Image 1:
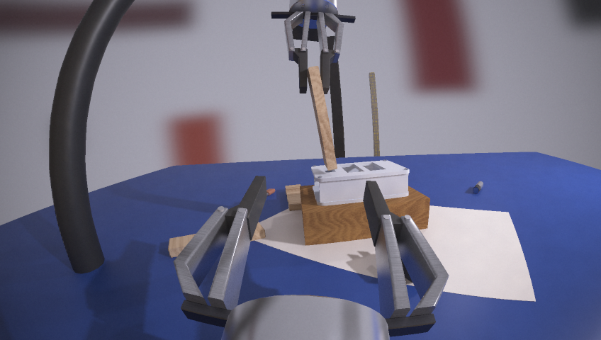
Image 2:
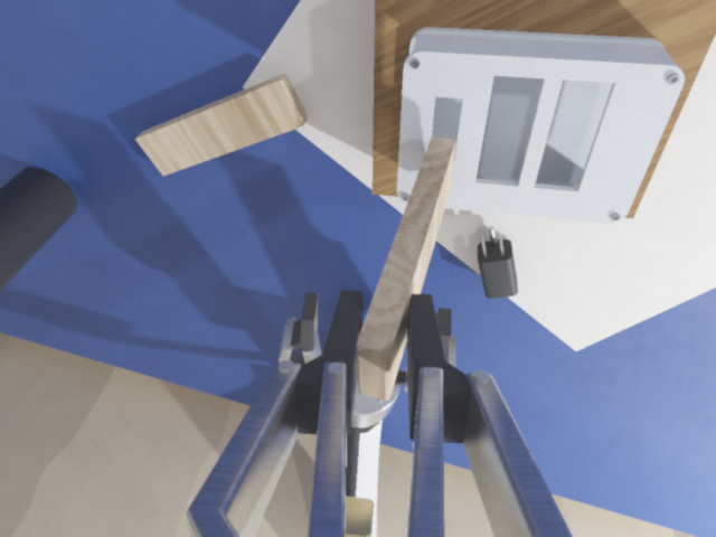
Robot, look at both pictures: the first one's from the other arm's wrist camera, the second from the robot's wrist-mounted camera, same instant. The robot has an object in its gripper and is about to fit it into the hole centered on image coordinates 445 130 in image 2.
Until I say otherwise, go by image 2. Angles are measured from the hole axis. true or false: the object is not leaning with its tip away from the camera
true
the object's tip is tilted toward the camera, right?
yes
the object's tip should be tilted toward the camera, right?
no
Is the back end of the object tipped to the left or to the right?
left
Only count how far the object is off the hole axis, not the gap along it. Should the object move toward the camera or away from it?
toward
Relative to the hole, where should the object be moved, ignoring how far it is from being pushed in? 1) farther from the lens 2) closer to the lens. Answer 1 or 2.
2
